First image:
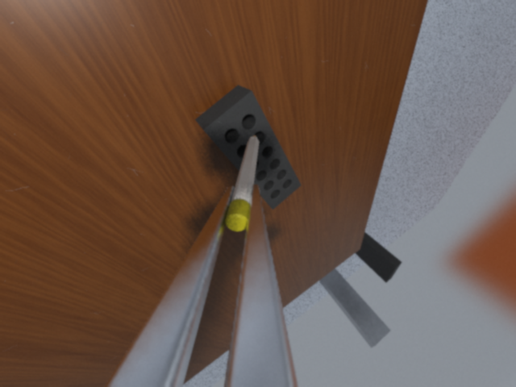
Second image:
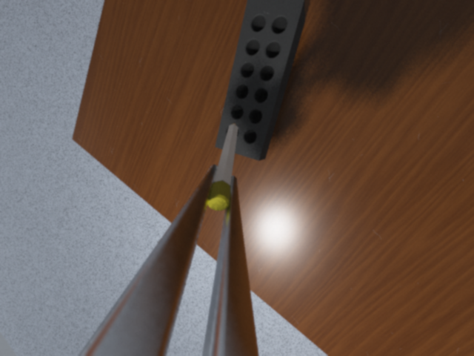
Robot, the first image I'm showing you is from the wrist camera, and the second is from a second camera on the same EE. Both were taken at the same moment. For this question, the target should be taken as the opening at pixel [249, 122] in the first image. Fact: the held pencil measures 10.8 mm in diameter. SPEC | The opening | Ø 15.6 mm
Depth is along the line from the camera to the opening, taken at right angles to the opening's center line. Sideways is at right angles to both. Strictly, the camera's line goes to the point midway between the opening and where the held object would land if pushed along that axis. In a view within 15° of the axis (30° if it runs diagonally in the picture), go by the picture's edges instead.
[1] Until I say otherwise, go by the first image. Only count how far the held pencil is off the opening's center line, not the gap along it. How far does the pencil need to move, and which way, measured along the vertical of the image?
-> 7.5 mm toward the top
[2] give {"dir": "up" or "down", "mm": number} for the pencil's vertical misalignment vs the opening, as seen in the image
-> {"dir": "down", "mm": 7.5}
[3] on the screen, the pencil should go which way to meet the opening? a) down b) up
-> b
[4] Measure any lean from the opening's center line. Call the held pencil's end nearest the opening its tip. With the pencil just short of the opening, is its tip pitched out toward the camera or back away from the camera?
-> Back away from the camera
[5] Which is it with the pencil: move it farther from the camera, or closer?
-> Move it closer to the camera, 7.8 mm.
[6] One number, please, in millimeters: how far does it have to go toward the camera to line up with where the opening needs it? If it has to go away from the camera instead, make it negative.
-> +7.8 mm
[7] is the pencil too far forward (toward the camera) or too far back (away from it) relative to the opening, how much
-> too far back, 7.8 mm
